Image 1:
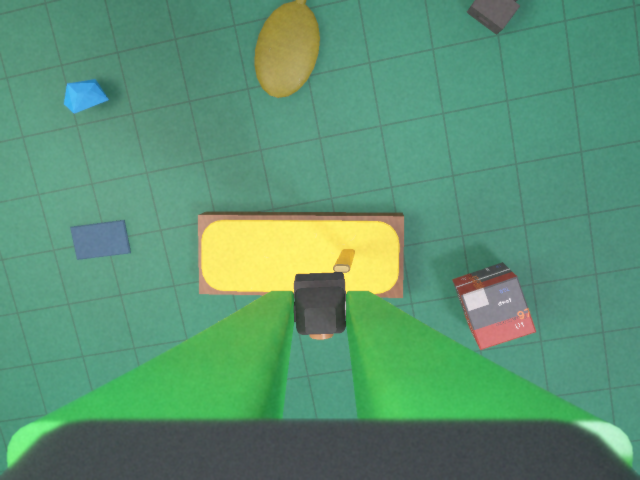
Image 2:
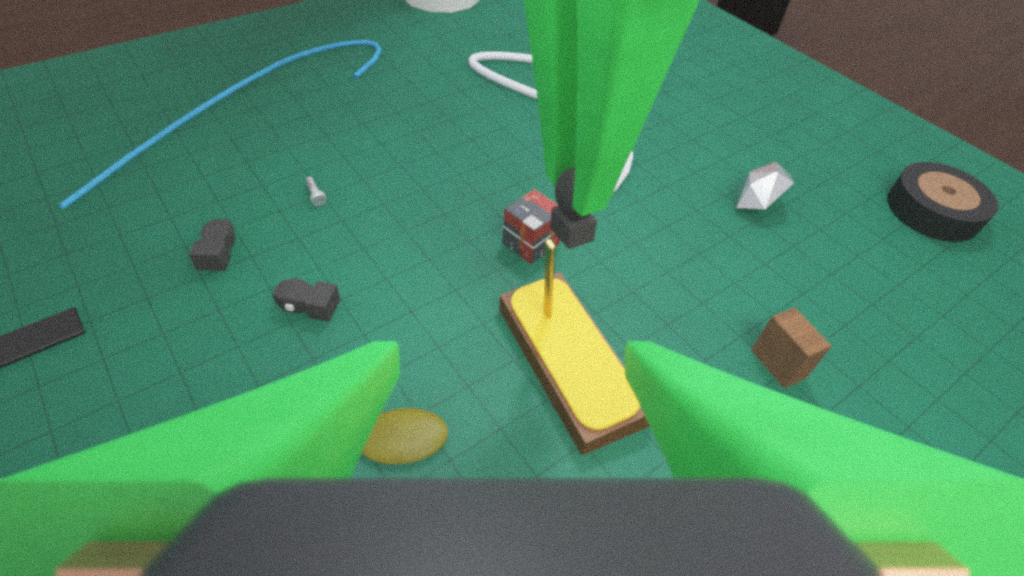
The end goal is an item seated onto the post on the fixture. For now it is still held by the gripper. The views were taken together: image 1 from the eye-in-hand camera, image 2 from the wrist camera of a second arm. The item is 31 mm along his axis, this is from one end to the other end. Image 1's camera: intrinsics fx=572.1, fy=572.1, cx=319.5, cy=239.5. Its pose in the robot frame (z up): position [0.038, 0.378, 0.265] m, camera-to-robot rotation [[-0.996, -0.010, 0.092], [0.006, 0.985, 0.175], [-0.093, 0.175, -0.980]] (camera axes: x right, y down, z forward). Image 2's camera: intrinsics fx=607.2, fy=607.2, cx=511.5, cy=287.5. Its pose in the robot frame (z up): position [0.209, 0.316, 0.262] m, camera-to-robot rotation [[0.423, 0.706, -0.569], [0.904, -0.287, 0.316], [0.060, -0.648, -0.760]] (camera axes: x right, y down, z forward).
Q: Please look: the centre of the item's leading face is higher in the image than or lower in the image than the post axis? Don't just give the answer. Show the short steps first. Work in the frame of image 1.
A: Leading end at (320, 291), post at (341, 268)
Gap along the axis ≈ 9.0 mm
Pushed straight on, it lands at (322, 287)
Its miss has a component of 18.9 px down in the image
Scale that way ≈ 2.84 px/mm
Offset = 18.9 / 2.84 = 6.7 mm
=> lower
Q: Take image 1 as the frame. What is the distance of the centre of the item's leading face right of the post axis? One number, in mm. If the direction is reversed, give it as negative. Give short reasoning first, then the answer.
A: Leading end at (320, 291), post at (341, 268)
Gap along the axis ≈ 9.0 mm
Pushed straight on, it lands at (322, 287)
Its miss has a component of 19.0 px left
Scale that way ≈ 2.86 px/mm
Offset = 19.0 / 2.86 = 6.6 mm
=> -6.6
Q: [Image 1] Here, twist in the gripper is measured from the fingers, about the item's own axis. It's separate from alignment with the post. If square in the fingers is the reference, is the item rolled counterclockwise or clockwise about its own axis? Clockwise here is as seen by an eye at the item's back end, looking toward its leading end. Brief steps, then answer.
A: Across its leading end, its midline runs from (295, 292) to (344, 290)
Square in the fingers, that would run from (295, 291) to (344, 291)
So it's rolled about 2° counterclockwise
=> counterclockwise
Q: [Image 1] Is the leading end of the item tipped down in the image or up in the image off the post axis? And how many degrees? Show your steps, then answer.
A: Leading end at (320, 291)
30 mm back along its center line: (320, 319)
If it were straight, that would be at (310, 310)
The difference has a component of 8.8 px down in the image
At about 3.49 px/mm, that's 8.8 / 3.49 = 2.5 mm
Its back end leans asin(2.5 / 30) = 5° that way, so its leading end points up in the image
=> 5° up
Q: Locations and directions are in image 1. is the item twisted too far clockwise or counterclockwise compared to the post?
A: counterclockwise
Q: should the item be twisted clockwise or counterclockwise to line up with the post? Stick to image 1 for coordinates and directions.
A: clockwise
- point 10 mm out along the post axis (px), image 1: (339, 272)
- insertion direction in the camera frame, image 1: [0.09, -0.09, 0.99]
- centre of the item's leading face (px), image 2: (571, 234)
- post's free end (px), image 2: (550, 243)
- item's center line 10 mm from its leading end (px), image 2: (573, 216)
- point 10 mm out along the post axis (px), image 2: (551, 227)
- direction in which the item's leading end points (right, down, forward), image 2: [-0.01, 0.71, 0.70]
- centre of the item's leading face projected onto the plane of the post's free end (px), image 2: (570, 248)
